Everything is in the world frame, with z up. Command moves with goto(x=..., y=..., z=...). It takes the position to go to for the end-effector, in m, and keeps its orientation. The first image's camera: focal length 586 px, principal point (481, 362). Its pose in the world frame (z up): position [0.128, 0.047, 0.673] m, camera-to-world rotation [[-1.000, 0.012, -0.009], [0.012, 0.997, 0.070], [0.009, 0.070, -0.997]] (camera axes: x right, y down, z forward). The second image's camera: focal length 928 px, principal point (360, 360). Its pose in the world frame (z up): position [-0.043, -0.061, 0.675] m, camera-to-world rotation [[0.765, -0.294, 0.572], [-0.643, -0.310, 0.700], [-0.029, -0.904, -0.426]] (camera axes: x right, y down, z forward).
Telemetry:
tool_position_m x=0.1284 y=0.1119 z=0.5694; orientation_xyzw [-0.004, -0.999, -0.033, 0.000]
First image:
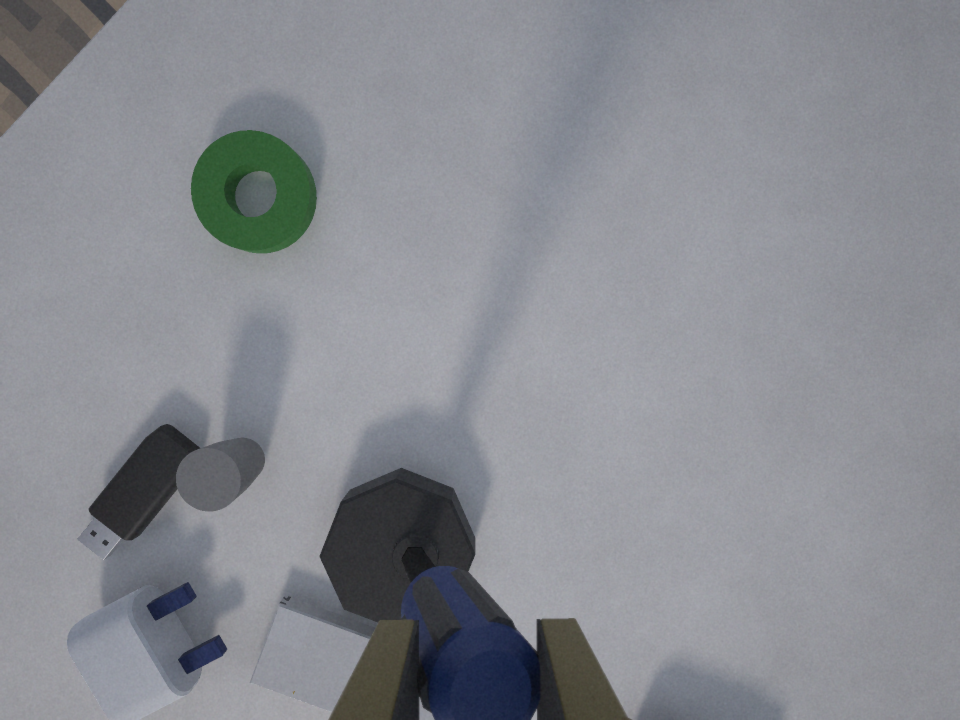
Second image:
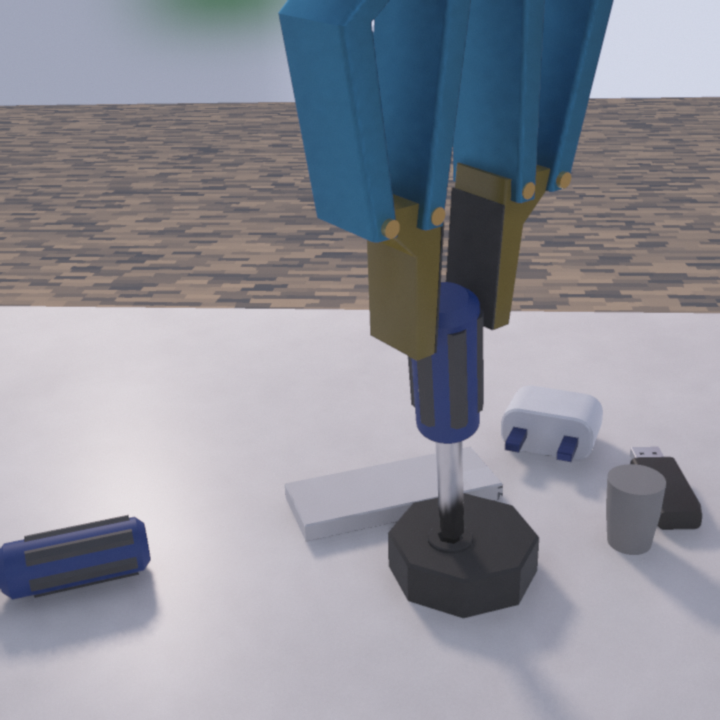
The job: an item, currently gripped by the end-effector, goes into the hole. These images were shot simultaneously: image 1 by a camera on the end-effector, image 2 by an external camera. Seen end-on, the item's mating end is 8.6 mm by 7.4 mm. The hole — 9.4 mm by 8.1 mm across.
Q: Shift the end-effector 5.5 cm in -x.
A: goto(x=0.0734, y=0.1119, z=0.5694)
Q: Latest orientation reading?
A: [-0.004, -0.999, -0.033, 0.000]
